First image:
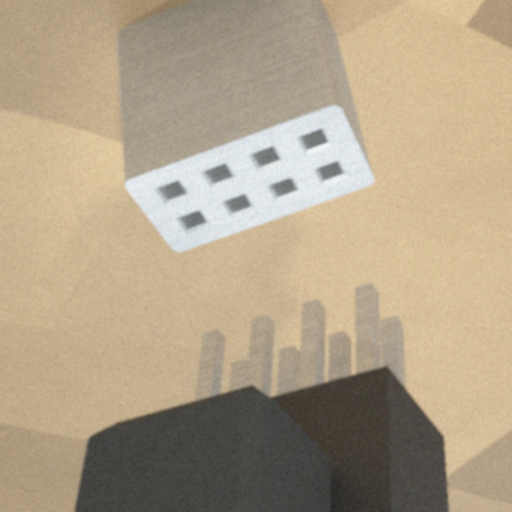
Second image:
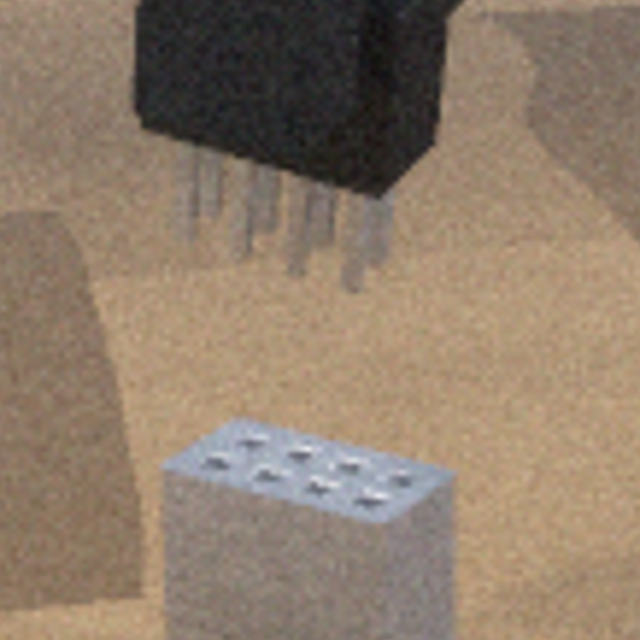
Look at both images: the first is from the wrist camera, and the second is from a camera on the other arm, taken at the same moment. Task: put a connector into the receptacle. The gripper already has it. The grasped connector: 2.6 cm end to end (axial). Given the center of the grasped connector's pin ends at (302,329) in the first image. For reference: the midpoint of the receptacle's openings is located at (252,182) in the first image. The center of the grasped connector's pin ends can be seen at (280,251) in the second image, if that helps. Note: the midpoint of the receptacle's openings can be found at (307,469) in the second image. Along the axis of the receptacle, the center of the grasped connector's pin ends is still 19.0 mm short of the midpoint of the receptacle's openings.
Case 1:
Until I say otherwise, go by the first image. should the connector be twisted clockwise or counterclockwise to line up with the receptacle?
clockwise
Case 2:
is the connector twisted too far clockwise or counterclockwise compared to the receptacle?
counterclockwise
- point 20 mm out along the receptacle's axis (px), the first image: (278,346)
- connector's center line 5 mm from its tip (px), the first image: (300,376)
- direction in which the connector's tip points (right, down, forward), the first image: [0.03, -0.74, 0.68]
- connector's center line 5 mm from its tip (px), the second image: (284,197)
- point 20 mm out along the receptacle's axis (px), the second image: (304,245)
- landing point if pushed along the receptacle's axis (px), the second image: (284,463)
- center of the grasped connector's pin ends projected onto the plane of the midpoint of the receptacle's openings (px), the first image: (274,175)
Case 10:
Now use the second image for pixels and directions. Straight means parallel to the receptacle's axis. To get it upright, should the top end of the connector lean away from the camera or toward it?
away
